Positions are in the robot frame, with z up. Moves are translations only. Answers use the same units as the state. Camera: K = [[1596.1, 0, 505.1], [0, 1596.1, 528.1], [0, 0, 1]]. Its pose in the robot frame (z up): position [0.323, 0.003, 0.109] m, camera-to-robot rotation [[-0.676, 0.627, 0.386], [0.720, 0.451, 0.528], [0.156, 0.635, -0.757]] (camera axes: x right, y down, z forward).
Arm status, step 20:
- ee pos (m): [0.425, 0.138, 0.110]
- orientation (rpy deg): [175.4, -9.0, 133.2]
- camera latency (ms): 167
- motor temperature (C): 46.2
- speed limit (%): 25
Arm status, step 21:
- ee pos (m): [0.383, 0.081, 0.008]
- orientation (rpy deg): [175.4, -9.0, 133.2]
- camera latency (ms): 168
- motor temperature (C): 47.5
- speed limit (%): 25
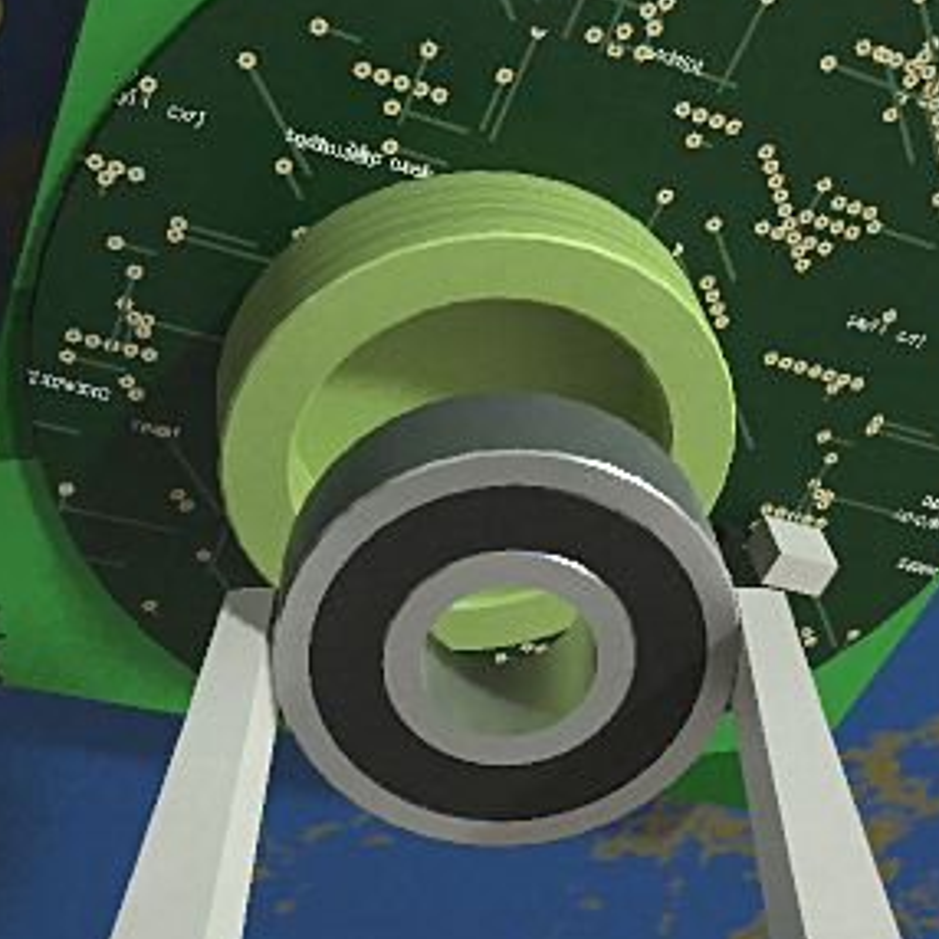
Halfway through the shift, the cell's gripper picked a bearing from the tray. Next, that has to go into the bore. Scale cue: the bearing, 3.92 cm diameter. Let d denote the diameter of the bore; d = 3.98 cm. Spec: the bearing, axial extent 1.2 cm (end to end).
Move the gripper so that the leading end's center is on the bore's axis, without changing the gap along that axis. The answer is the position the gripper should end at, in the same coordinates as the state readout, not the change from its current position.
[0.386, 0.087, 0.008]
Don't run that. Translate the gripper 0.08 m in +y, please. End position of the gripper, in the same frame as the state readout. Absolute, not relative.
[0.383, 0.161, 0.008]
